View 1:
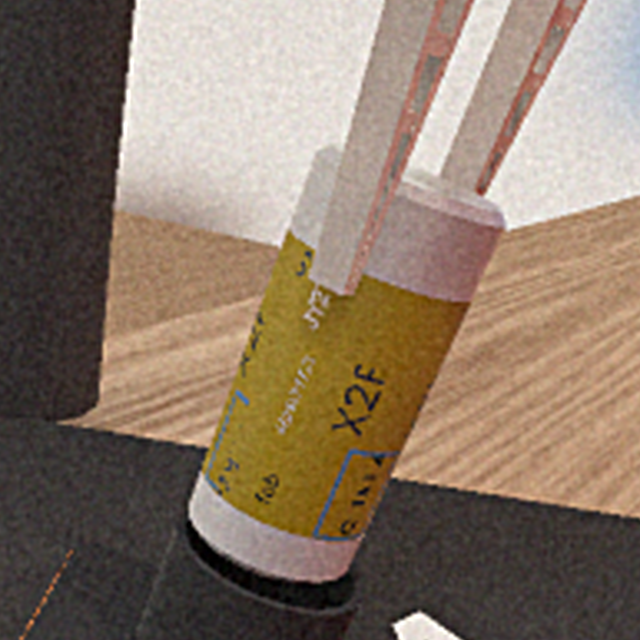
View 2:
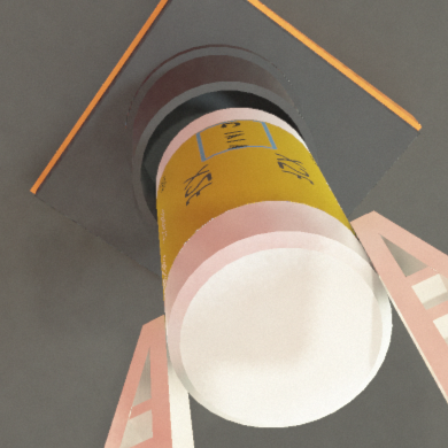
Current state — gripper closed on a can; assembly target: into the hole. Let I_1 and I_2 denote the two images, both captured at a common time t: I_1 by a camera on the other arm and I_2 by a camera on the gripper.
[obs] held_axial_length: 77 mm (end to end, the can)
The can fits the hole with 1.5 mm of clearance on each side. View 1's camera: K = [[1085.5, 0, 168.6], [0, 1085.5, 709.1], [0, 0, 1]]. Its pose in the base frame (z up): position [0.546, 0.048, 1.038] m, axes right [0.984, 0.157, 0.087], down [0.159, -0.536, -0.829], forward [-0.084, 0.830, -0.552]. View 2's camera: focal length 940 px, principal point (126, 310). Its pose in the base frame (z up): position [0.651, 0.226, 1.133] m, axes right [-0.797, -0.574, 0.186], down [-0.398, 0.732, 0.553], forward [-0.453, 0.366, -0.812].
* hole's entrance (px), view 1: (271, 556)
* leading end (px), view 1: (265, 542)
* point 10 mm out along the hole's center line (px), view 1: (288, 518)
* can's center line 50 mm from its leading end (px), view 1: (356, 322)
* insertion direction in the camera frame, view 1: [-0.31, 0.77, 0.56]
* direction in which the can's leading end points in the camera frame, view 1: [-0.31, 0.78, 0.55]
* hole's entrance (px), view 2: (224, 174)
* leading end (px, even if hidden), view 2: (234, 182)
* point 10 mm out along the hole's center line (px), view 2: (228, 187)
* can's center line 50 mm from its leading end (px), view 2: (260, 270)
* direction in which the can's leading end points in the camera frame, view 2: [0.00, -0.46, 0.89]
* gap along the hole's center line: 2.9 mm
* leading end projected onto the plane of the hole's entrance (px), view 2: (233, 179)
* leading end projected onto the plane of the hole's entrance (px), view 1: (261, 553)

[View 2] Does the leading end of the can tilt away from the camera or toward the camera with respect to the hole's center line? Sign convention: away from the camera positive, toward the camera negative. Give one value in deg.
-0.9

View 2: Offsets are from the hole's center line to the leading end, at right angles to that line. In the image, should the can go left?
Yes

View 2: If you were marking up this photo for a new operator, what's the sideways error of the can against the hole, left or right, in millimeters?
Right, 1.6 mm

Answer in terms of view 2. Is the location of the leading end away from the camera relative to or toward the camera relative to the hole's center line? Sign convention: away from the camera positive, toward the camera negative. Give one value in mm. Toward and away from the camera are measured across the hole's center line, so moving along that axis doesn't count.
1.8
